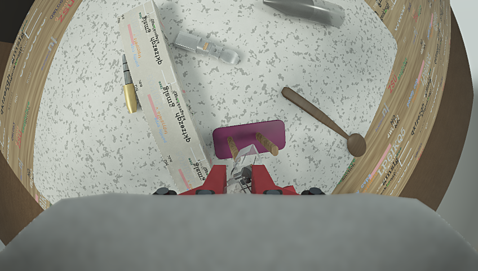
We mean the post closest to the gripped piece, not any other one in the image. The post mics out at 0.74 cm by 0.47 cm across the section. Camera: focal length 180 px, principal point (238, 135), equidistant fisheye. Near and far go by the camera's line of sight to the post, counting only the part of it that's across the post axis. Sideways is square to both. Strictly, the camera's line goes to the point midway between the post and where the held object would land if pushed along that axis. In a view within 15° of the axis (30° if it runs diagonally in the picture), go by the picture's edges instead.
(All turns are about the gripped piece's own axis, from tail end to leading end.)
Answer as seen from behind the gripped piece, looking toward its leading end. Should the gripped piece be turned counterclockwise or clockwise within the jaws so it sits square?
clockwise
